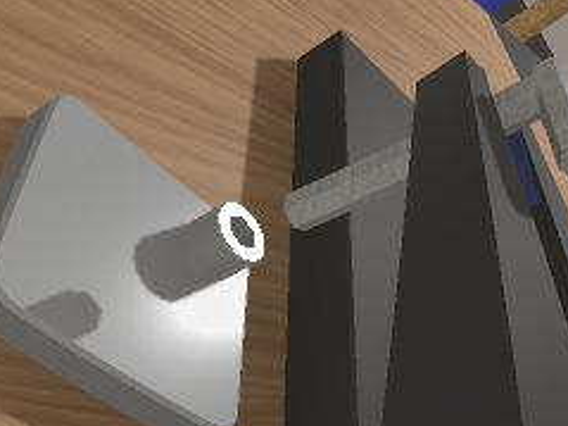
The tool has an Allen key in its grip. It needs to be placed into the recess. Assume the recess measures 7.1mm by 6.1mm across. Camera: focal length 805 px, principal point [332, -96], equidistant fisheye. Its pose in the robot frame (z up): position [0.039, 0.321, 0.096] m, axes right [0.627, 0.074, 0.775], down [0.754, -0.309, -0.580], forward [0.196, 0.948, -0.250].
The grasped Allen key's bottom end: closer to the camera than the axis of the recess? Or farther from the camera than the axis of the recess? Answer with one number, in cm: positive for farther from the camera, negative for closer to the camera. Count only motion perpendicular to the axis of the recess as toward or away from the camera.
-0.21
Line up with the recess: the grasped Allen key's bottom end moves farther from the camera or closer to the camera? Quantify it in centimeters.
0.21 cm farther
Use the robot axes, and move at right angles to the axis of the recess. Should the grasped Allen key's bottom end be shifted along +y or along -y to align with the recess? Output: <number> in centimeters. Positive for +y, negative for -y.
+0.26
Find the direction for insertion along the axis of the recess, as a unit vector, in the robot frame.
[0.00, 0.00, -1.00]
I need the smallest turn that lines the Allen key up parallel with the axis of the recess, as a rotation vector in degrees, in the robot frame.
[1, -7, 0]
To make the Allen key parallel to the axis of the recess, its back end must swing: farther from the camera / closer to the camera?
Closer
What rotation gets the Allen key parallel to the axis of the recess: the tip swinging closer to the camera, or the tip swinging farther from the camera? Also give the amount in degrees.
4° farther
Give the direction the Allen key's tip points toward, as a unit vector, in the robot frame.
[-0.11, -0.01, -0.99]
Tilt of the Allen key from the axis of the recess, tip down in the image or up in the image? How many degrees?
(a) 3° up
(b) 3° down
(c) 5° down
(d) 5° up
d
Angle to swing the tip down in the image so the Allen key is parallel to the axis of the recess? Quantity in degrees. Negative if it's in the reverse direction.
+5
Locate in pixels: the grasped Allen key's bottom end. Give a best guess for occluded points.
[292, 213]
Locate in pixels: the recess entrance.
[242, 231]
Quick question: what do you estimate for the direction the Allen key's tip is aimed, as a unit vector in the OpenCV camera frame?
[-0.84, 0.49, 0.21]
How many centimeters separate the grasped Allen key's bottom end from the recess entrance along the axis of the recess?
1.16 cm
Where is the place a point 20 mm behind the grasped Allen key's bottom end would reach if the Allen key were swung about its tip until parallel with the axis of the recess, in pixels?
[390, 157]
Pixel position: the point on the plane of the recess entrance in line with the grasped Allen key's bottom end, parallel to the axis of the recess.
[241, 242]
